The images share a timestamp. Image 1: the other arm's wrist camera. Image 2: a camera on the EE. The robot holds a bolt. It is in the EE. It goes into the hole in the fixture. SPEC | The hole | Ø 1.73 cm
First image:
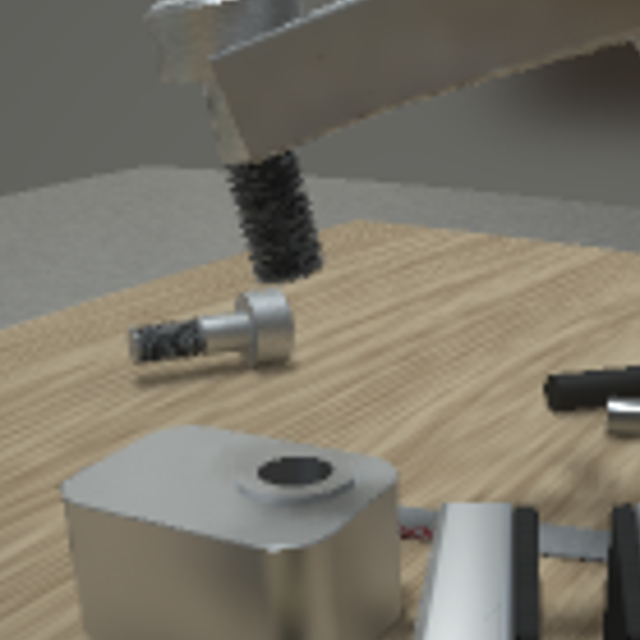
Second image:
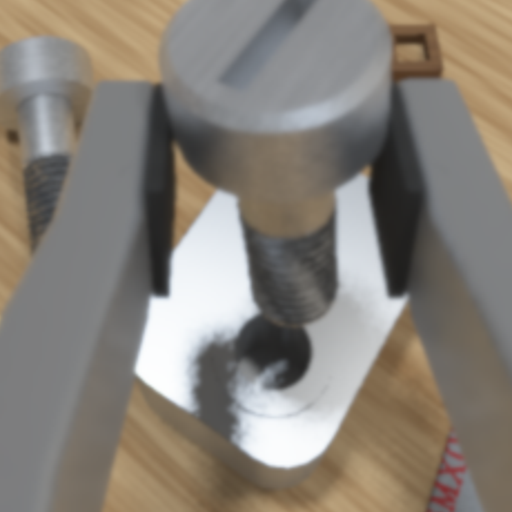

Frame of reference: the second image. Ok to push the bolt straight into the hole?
Not yet. Swing the bolt's rear end 6 degrees right and 13 degrees down in the image, pivoting on its bottom. Shift the bolt 1.7 mm left and 0.6 mm up in the image. Then push it straight in.
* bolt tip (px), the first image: (290, 272)
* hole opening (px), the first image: (295, 471)
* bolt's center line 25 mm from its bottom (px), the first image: (261, 162)
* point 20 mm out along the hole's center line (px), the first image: (291, 386)
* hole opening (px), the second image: (273, 349)
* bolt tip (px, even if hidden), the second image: (294, 287)
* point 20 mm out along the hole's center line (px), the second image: (277, 324)
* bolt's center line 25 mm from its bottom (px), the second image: (287, 204)
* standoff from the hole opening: 45.3 mm
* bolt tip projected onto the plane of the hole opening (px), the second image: (281, 352)
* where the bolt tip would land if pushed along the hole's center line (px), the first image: (298, 467)
